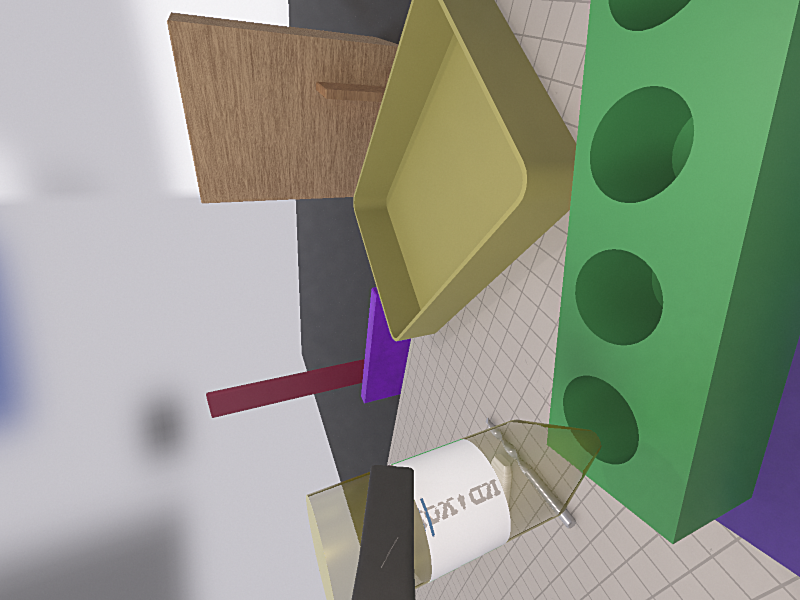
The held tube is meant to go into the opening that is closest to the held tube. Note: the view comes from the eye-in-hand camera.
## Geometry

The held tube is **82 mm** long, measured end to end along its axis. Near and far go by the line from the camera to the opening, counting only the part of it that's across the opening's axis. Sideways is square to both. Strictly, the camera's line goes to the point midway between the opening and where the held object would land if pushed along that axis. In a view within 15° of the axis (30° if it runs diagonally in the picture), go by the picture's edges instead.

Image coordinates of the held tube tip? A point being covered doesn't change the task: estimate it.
(591, 440)

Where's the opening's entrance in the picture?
(597, 419)

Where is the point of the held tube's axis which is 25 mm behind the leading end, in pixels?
(525, 468)

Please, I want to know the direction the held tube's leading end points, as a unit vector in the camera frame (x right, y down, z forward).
[0.91, -0.17, 0.38]

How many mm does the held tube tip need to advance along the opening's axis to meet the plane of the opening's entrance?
9 mm

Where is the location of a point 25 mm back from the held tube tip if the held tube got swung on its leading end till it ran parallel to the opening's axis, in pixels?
(525, 466)

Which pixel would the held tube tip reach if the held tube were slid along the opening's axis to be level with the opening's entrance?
(613, 432)

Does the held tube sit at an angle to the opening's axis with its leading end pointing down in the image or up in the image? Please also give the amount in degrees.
1.5 deg up

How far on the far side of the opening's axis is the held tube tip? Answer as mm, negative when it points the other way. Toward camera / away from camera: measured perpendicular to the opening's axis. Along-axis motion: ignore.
-3

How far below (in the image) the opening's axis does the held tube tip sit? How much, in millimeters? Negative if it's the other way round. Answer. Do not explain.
5

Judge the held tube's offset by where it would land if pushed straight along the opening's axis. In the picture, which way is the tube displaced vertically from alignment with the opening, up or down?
Down

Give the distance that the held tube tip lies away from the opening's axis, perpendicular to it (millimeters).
6
